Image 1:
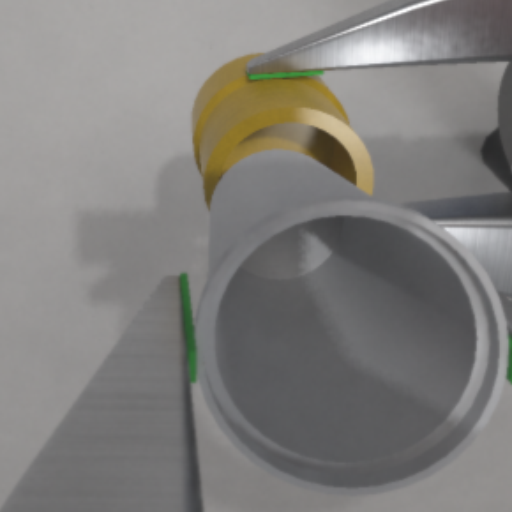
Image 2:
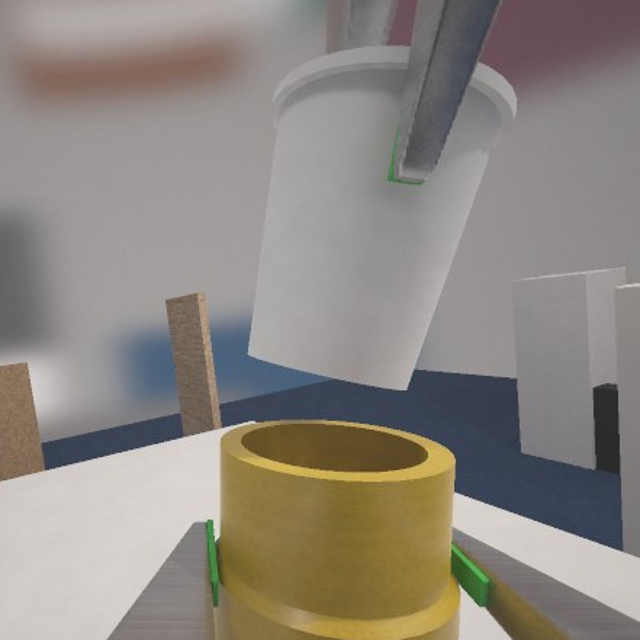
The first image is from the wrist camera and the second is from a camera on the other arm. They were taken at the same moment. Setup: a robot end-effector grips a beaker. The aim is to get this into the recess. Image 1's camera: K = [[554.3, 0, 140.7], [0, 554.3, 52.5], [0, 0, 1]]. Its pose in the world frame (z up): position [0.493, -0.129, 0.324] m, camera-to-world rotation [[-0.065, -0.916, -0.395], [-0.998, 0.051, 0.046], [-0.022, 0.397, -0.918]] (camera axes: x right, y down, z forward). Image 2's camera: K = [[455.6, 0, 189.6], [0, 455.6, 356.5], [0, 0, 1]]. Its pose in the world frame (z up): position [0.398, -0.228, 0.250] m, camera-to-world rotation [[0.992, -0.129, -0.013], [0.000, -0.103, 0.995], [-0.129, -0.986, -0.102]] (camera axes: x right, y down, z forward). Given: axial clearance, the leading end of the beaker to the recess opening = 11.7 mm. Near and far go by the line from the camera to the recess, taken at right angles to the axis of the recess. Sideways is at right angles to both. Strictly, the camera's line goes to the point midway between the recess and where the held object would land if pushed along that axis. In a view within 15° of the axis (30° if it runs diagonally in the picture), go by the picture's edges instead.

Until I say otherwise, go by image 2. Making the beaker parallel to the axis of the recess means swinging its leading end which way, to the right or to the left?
Right

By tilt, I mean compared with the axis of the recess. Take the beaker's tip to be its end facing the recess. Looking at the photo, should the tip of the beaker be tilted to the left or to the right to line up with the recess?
To the right.

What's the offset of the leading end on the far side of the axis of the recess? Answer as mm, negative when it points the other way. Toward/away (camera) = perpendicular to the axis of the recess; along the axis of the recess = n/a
4.0
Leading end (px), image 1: [277, 216]
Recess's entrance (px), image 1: [287, 185]
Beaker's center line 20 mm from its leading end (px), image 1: [302, 262]
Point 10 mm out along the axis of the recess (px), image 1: [297, 210]
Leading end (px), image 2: [323, 370]
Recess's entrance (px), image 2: [329, 443]
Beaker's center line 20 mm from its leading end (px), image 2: [350, 255]
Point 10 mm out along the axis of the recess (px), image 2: [330, 383]
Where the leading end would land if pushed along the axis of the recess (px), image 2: [321, 436]
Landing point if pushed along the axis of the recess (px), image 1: [267, 185]

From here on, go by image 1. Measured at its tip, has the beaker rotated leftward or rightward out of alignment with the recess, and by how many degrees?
Leftward, 4.4°
